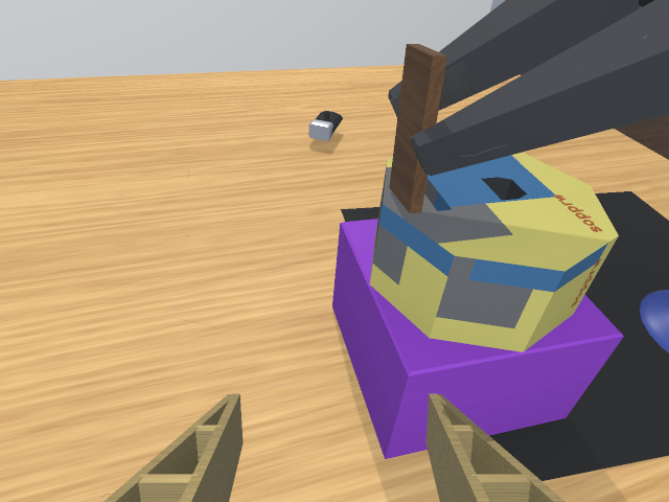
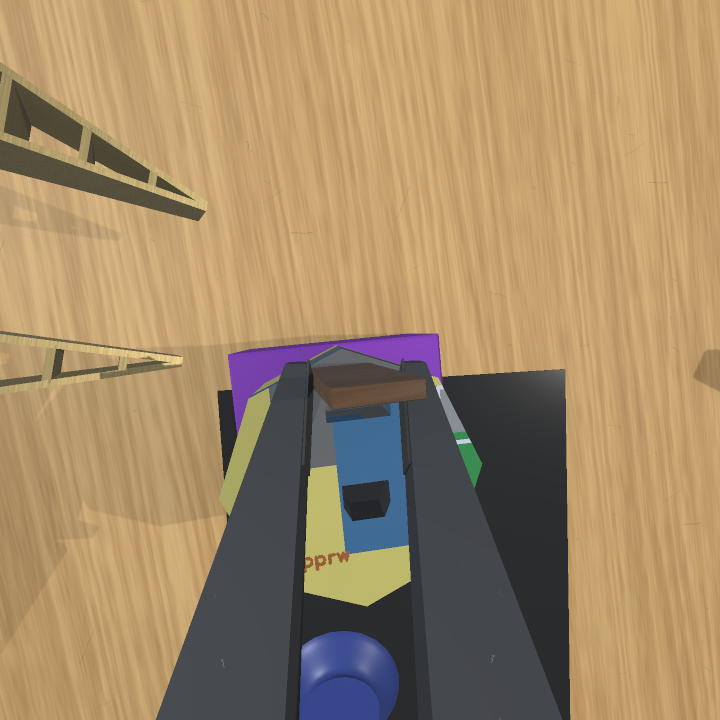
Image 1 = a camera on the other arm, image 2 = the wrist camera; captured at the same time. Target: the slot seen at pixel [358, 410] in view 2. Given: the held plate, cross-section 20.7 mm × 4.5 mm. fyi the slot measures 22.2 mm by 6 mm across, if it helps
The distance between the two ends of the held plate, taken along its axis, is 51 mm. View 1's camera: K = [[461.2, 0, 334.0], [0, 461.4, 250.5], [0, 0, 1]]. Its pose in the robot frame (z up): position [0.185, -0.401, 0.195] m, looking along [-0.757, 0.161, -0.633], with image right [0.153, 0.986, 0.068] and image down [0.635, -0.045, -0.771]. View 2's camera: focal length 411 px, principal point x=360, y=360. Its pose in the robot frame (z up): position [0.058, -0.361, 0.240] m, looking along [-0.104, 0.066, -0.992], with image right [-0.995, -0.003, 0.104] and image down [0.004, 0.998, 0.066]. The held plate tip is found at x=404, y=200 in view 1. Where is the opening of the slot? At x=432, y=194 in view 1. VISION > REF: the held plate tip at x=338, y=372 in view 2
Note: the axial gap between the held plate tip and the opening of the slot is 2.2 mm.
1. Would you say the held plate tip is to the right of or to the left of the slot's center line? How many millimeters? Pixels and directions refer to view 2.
Left, 7 mm
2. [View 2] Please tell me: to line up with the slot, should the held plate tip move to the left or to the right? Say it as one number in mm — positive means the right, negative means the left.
7
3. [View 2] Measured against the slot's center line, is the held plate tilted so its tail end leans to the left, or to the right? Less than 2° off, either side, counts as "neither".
Right
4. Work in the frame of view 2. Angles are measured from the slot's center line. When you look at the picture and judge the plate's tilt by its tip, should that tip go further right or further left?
The tip should go further right.
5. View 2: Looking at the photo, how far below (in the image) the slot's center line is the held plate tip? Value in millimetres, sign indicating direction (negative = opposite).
-13
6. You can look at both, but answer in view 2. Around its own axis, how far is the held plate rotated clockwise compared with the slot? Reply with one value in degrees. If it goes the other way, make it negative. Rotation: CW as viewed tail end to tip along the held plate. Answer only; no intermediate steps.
1
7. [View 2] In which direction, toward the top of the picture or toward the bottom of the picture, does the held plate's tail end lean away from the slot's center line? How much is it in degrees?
0°
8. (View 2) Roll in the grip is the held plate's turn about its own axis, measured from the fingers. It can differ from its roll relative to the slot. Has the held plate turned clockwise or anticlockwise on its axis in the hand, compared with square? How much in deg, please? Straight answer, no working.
Anticlockwise, 4°
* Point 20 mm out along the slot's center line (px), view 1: x=443, y=146
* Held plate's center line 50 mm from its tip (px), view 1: x=425, y=52
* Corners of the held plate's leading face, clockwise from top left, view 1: x=389, y=188, x=400, y=187, x=421, y=212, x=409, y=213
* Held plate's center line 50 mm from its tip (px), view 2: x=379, y=393
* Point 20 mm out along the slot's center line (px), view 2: x=365, y=423
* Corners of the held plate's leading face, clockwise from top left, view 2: x=306, y=368, x=368, y=362, x=369, y=375, x=307, y=382
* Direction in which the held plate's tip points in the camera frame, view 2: [-0.23, -0.06, 0.97]
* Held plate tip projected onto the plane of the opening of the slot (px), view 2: x=337, y=371
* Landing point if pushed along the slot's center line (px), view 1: x=403, y=205
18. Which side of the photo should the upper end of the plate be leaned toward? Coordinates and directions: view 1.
The right.
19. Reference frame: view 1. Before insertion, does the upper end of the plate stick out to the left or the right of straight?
left
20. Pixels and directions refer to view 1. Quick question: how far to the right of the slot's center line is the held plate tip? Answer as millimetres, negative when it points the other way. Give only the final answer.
-10
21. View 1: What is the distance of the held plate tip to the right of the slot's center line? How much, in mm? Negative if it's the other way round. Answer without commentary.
-10
